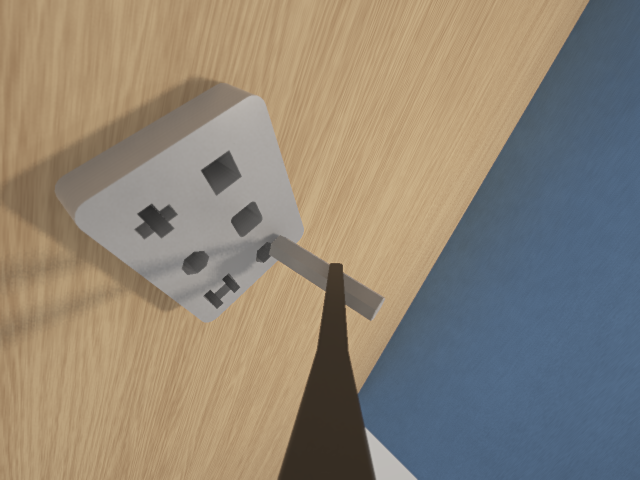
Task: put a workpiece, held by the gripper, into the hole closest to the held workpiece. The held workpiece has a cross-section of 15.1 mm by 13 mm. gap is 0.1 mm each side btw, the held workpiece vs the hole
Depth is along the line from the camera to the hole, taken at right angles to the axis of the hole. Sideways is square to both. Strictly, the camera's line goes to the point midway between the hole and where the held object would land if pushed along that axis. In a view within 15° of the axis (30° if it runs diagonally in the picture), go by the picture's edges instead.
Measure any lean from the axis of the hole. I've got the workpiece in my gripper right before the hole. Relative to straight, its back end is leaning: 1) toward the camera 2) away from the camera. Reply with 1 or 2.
2
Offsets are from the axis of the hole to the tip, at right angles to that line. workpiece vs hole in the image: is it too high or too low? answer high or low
high
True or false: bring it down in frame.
True
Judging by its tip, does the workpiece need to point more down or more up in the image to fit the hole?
up
